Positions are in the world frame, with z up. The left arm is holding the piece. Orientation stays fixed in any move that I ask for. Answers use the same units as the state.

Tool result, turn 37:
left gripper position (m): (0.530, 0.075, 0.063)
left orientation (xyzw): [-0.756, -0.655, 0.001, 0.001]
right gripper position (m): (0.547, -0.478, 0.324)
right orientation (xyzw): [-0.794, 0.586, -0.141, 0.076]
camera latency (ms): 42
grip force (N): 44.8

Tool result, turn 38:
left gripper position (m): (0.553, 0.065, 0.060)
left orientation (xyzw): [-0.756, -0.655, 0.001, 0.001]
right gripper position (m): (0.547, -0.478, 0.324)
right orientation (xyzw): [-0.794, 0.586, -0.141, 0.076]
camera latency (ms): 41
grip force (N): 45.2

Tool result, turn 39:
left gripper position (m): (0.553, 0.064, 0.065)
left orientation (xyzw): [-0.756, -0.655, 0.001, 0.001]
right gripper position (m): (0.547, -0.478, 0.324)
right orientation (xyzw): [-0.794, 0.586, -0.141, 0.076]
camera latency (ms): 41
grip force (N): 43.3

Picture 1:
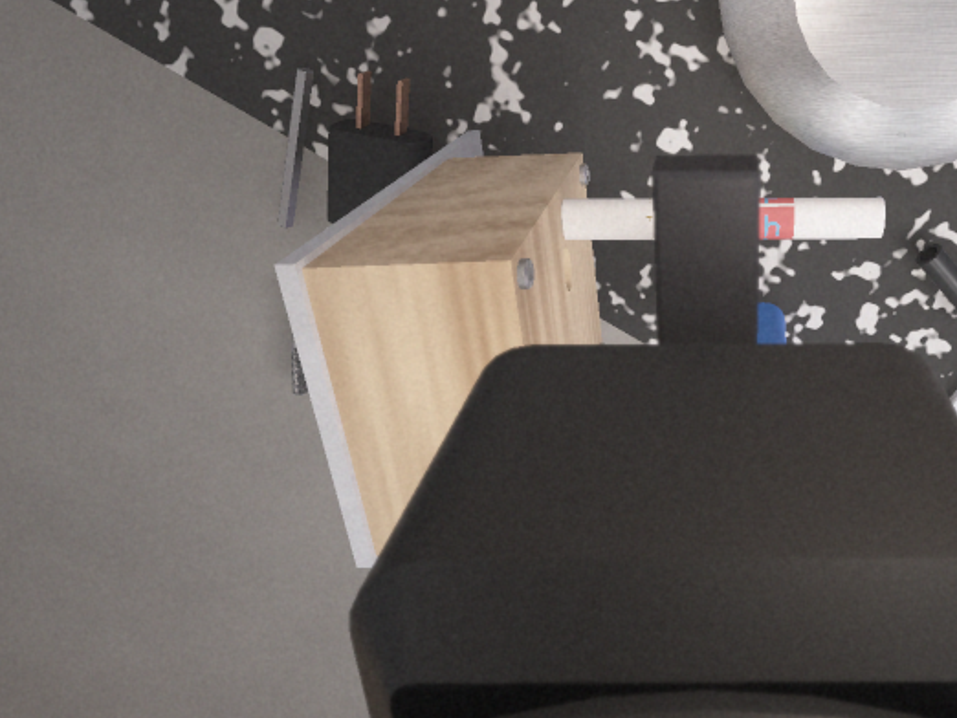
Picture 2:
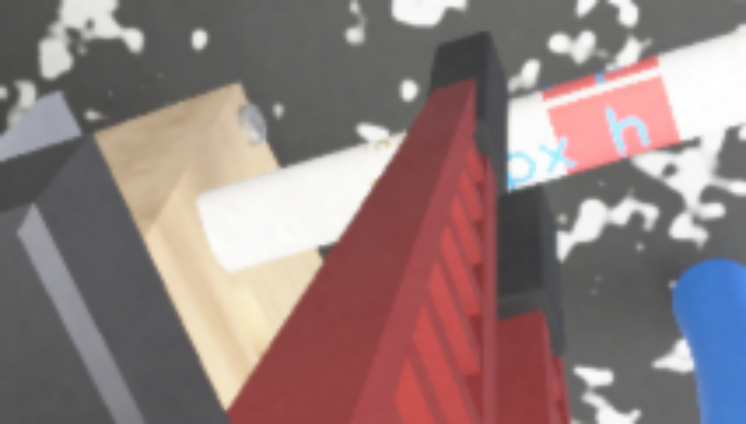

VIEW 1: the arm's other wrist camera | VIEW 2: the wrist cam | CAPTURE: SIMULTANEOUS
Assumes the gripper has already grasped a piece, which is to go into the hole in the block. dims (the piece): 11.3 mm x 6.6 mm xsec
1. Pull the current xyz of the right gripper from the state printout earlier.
(0.547, -0.478, 0.324)
